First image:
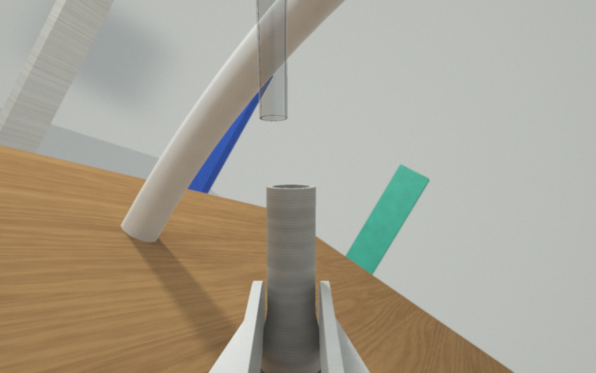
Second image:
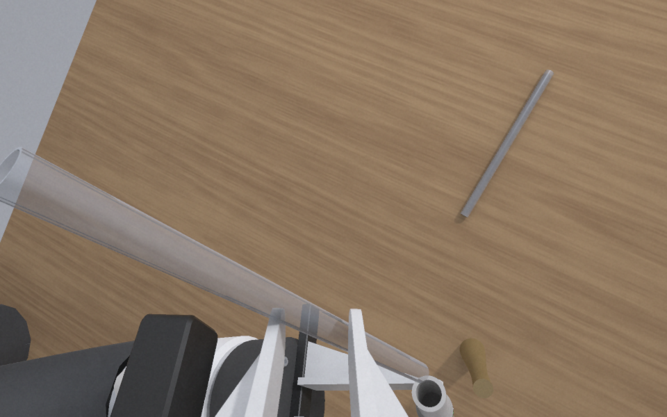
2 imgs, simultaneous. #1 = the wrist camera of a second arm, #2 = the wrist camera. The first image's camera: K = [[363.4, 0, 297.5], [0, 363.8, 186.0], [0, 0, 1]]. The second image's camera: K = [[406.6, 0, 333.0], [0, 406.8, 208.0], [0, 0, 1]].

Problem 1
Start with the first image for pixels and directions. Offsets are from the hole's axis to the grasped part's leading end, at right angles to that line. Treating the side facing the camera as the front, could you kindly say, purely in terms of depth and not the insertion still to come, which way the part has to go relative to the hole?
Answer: Toward the back
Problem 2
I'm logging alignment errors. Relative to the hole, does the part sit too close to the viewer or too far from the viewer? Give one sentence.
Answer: It sits too close to the viewer.
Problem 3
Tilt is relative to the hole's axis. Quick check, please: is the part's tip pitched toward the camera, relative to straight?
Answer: No
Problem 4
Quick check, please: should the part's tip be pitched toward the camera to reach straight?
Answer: Yes
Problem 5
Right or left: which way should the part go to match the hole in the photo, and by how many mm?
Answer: Right, 4.3 mm
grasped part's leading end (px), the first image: [273, 118]
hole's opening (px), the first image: [291, 186]
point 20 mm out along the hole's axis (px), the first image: [290, 104]
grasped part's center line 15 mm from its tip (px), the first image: [272, 51]
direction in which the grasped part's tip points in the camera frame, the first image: [-0.01, 0.92, 0.39]
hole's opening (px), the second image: [428, 393]
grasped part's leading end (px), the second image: [419, 372]
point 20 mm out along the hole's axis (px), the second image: [425, 383]
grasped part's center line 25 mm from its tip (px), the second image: [388, 357]
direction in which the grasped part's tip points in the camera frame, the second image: [0.53, 0.47, 0.71]
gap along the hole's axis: 16.7 mm
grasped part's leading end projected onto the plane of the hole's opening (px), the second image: [423, 381]
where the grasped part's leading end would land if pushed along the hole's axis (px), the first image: [273, 187]
